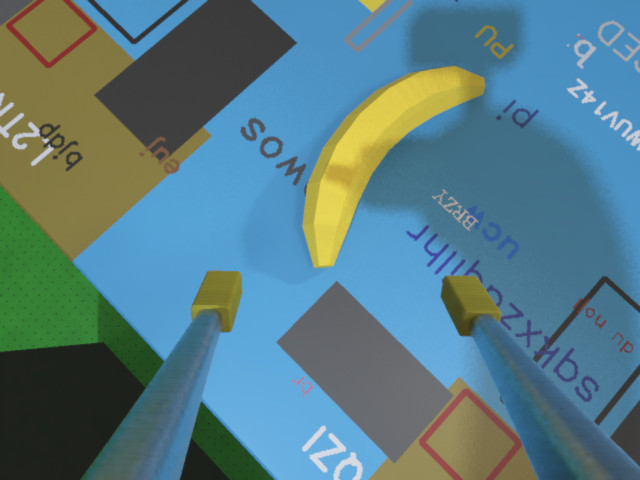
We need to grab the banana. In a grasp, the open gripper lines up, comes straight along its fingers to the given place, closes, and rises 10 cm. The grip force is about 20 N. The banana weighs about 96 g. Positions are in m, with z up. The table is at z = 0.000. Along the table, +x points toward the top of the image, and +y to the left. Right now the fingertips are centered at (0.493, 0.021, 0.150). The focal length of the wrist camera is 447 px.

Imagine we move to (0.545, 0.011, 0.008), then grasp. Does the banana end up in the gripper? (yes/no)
yes

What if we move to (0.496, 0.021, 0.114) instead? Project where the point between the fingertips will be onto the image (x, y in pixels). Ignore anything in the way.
(334, 284)

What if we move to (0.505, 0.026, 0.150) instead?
(326, 240)
